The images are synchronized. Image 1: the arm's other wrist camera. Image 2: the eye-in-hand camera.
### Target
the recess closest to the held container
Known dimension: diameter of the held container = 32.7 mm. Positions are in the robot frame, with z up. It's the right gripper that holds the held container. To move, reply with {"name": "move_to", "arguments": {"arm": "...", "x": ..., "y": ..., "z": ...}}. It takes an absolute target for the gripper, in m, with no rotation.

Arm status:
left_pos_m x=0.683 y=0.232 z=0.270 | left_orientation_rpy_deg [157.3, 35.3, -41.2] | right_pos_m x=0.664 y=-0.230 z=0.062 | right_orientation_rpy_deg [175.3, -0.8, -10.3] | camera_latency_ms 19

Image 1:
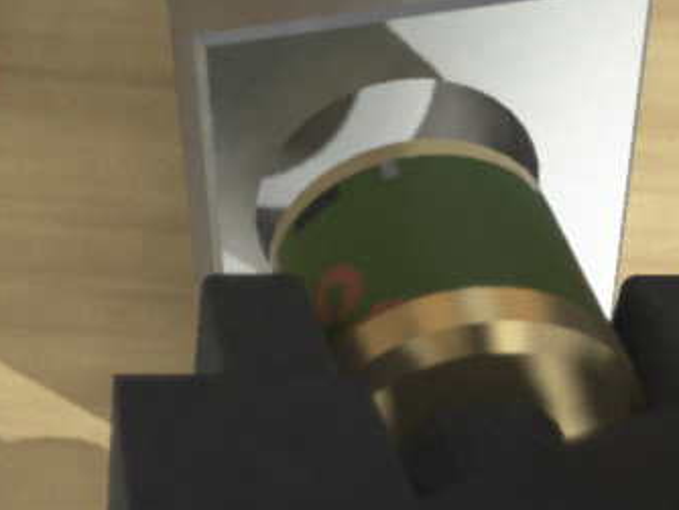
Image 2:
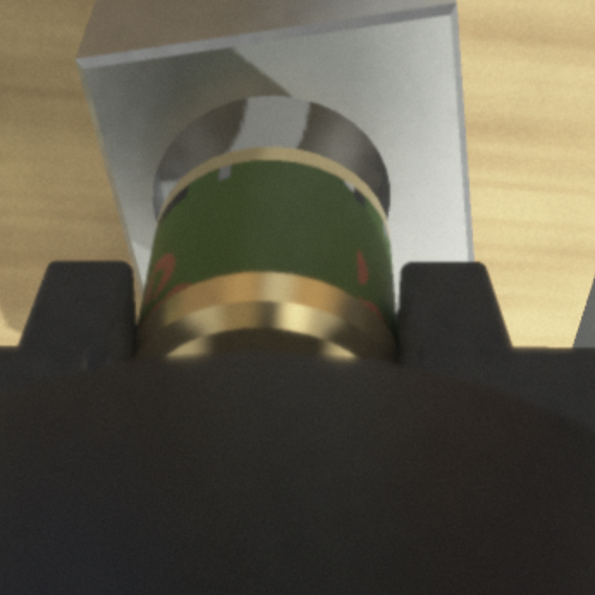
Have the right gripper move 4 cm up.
{"name": "move_to", "arguments": {"arm": "right", "x": 0.664, "y": -0.230, "z": 0.102}}
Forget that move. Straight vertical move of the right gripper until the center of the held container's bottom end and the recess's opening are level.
{"name": "move_to", "arguments": {"arm": "right", "x": 0.664, "y": -0.230, "z": 0.057}}
